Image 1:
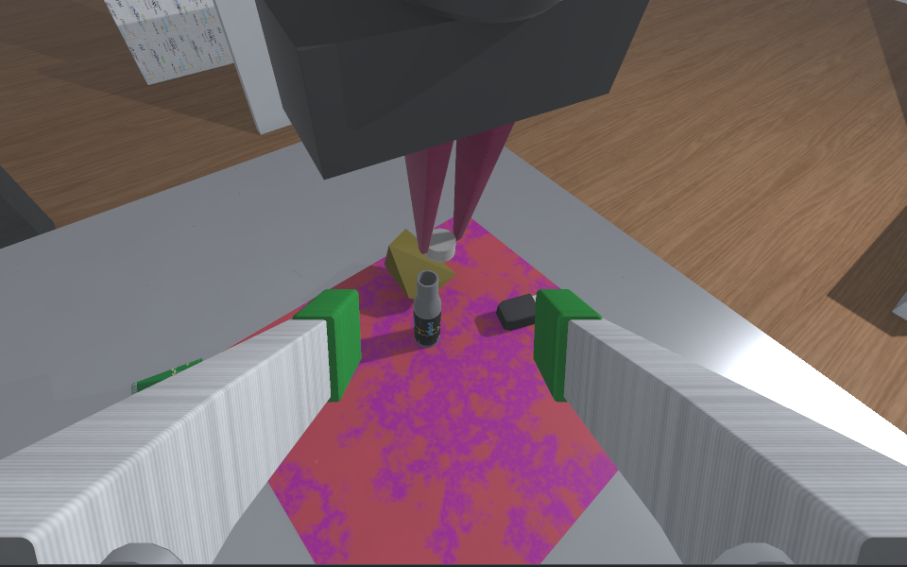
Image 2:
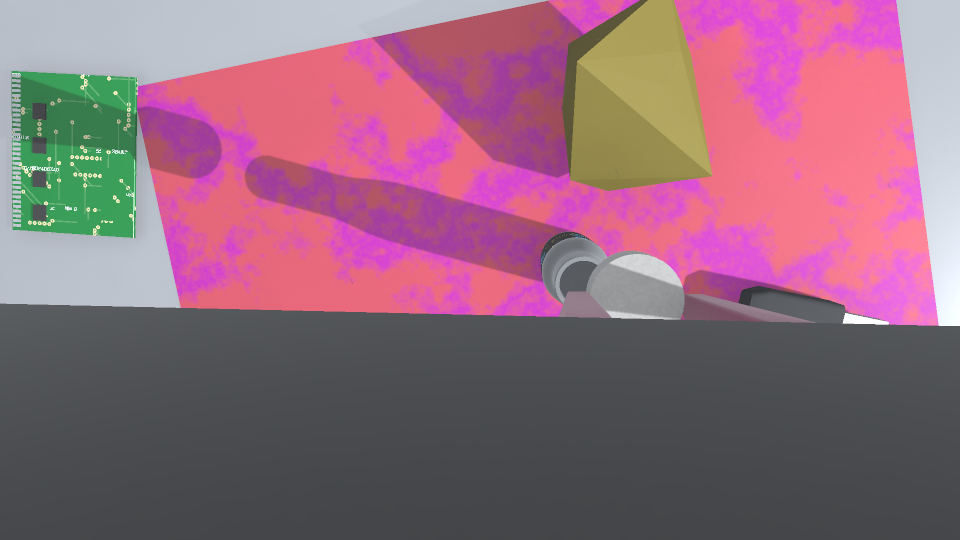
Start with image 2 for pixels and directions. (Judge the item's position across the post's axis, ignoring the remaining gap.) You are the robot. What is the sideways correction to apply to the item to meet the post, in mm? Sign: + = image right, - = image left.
-10.0 mm
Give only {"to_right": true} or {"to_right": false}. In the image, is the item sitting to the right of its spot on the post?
{"to_right": true}
